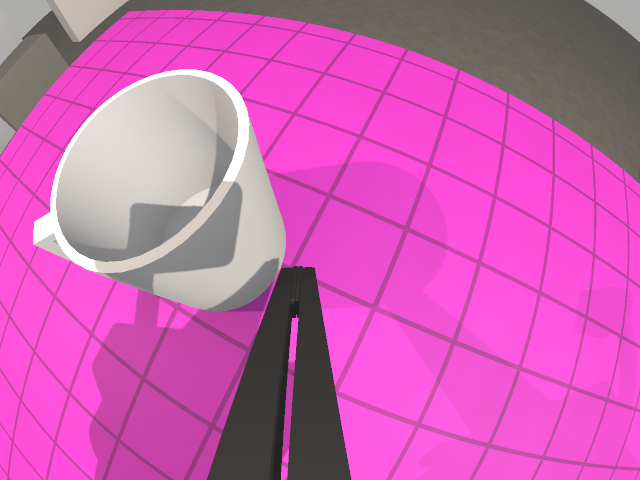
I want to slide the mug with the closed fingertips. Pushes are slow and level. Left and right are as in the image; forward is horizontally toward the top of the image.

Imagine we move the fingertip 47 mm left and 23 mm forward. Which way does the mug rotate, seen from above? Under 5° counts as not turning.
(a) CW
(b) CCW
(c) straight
c

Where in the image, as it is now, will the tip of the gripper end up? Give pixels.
[198, 223]

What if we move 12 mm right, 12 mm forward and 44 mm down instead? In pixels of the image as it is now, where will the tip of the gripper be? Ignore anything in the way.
[327, 271]

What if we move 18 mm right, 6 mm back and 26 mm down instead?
[340, 297]
